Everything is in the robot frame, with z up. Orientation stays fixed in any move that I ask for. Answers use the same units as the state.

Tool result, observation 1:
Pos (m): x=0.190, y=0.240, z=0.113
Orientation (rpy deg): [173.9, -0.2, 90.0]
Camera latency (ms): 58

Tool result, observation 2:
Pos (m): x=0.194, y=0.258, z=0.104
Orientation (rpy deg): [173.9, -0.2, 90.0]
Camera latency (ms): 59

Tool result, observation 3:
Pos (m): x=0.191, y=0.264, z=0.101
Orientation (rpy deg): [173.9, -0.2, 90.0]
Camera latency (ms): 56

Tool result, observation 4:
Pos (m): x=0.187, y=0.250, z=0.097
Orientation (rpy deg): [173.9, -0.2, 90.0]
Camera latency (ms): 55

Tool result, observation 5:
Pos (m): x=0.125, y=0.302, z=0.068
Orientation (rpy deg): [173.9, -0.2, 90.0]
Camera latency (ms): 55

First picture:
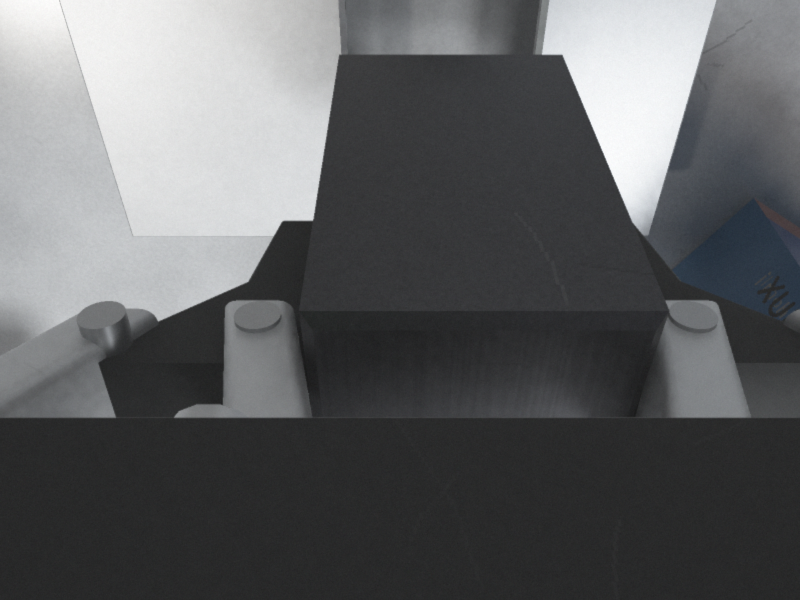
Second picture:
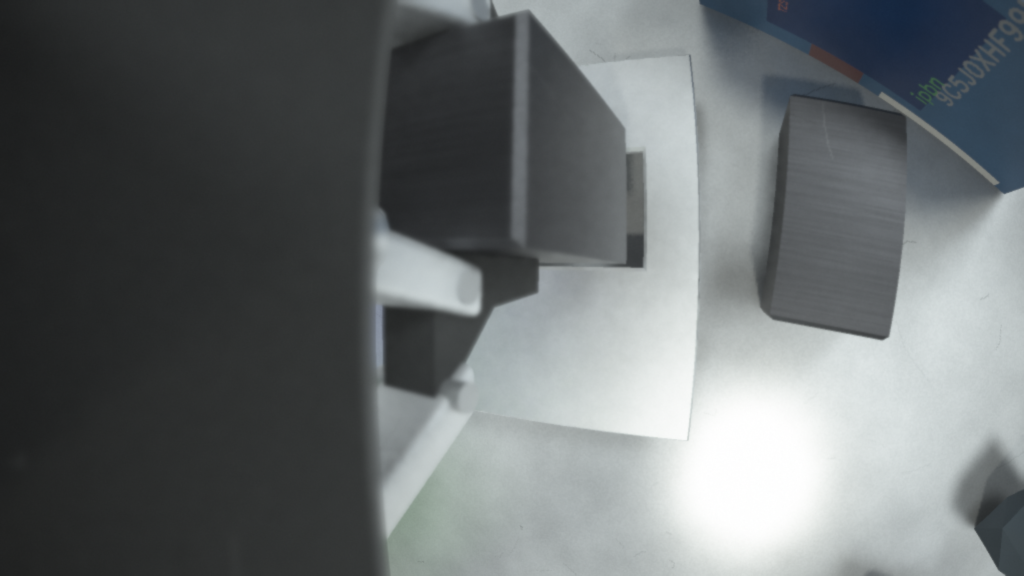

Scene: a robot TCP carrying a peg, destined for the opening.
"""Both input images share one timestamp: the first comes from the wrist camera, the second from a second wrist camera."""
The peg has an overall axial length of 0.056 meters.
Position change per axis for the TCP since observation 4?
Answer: x=-0.062, y=0.052, z=-0.029
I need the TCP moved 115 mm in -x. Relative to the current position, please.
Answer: x=-0.115, y=0.000, z=0.000
